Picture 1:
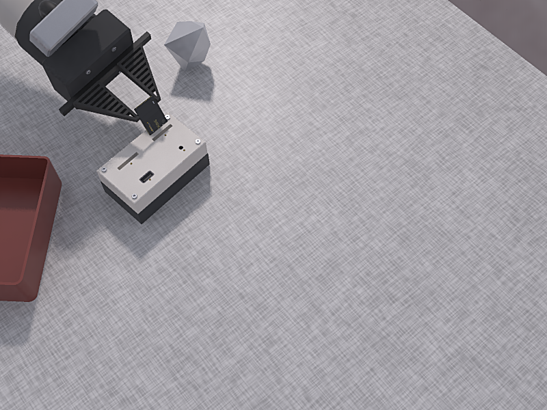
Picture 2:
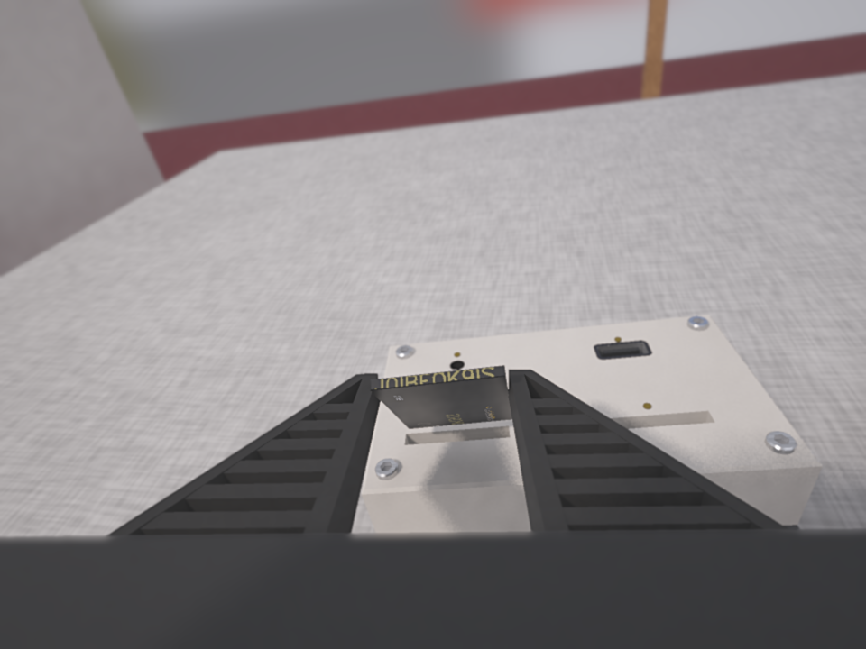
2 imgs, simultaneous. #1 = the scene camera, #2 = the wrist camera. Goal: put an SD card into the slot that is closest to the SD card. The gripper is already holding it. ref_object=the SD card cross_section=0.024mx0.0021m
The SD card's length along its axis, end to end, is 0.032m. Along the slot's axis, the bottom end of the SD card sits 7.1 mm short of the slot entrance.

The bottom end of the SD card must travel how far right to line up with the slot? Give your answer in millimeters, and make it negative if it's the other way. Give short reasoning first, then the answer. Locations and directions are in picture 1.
Leading end at (158, 128), slot at (162, 132)
Gap along the axis ≈ 7.1 mm
Pushed straight in, it lands at (159, 132)
Its miss has a component of 2.4 px left
Scale that way ≈ 1.0 px/mm
Offset = 2.4 / 1.0 = 2.4 mm
So: 2.4
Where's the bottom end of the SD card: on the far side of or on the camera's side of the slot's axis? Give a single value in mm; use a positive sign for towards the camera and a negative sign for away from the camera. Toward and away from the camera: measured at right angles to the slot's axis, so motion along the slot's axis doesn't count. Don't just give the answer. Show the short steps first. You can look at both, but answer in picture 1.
Picture 1: leading end at (158, 128), slot at (162, 132)
Picture 2: leading end at (459, 420), slot at (456, 435)
Let g be the gap along the axis, d the offset away from picture 1's camera, and s the offset to the right in picture 1
s ≈ -2.4 mm
In picture 1 it looks 4.8 mm out along the axis: 0.59 g + 0.81 d = 4.8
In picture 2 it looks 3.3 mm out along the axis: 0.69 g - 0.56 d + 0.47 s = 3.3
Solving: g = 7.1 mm, d = 0.8 mm
So: -0.8
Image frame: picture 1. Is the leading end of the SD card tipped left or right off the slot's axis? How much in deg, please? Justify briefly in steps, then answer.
Leading end at (158, 128)
30 mm back along its center line: (144, 103)
If it were straight, that would be at (154, 110)
The difference has a component of 8.0 px left
At about 1.04 px/mm, that's 8.0 / 1.04 = 7.7 mm
Its tail end leans asin(7.7 / 30) = 15° that way, so its leading end points right
So: right, 15 degrees
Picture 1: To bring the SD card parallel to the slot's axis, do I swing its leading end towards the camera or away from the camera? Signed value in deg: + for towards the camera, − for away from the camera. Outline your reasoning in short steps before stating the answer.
Leading end at (158, 128)
30 mm back along its center line: (144, 103)
If it were straight, that would be at (154, 110)
The difference has a component of 11.1 px away from the camera
At about 0.83 px/mm, that's 11.1 / 0.83 = 13.4 mm
Its tail end leans asin(13.4 / 30) = 27° that way, so its leading end points towards the camera
So: -27
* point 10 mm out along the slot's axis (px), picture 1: (160, 126)
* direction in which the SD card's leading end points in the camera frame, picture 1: [0.37, 0.72, 0.58]
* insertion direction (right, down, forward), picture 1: [0.00, 0.47, 0.88]
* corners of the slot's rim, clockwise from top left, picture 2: (405, 433), (508, 425), (510, 437), (404, 445)
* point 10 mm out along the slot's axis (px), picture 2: (451, 405)
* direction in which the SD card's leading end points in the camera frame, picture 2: [0.18, 0.40, 0.90]
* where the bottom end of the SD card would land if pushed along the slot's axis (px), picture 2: (463, 441)
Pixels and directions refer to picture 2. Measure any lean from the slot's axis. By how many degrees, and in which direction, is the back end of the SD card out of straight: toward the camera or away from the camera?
31°, toward the camera
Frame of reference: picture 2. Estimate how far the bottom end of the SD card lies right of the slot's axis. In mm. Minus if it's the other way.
1.3
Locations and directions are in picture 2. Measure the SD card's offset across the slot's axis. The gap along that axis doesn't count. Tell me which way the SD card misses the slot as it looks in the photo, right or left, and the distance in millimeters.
Right, 1.3 millimeters
